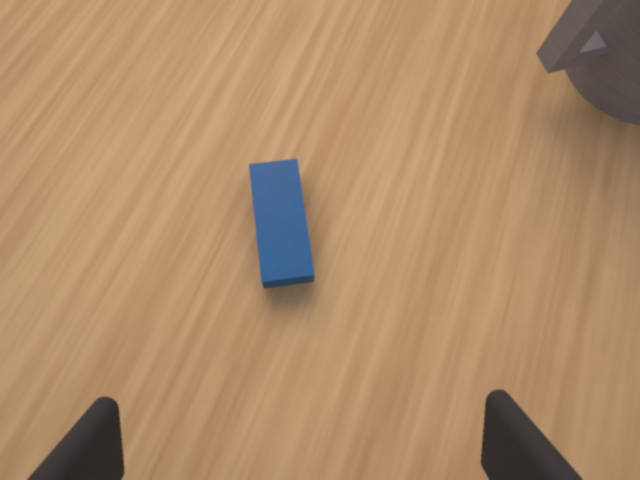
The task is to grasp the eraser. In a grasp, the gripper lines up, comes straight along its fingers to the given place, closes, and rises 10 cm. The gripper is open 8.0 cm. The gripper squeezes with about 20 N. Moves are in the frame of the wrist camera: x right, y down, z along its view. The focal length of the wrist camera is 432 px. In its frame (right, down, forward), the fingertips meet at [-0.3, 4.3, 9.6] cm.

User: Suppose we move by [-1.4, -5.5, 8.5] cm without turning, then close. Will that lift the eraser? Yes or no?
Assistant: Yes

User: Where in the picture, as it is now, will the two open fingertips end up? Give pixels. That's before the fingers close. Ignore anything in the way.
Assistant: [181, 212] and [373, 211]

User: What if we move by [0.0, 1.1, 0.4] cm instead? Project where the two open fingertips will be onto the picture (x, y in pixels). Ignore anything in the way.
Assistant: [132, 476] and [476, 467]

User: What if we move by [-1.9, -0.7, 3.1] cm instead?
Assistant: [106, 364] and [379, 360]

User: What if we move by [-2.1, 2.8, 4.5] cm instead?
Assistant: [121, 460] and [367, 454]

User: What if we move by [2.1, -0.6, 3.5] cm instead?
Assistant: [244, 366] and [507, 361]

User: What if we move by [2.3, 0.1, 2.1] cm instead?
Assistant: [244, 404] and [538, 399]

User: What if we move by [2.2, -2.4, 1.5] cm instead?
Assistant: [236, 318] and [545, 314]
